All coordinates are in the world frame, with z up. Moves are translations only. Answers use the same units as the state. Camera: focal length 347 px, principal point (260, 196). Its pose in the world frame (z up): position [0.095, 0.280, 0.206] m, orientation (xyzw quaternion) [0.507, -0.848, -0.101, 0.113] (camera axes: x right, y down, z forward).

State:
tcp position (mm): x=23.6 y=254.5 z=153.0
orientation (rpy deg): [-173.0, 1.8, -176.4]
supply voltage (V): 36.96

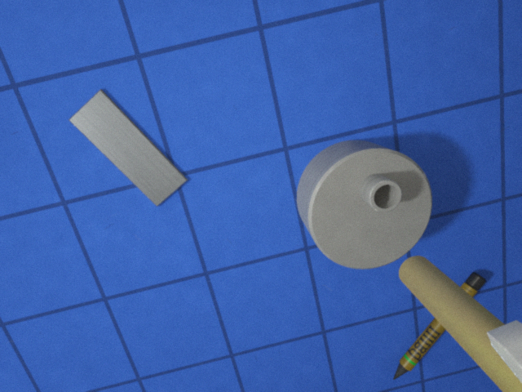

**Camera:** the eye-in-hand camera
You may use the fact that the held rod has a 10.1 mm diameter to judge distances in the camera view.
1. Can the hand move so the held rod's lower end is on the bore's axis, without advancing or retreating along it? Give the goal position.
x=27.9 y=241.3 z=153.0
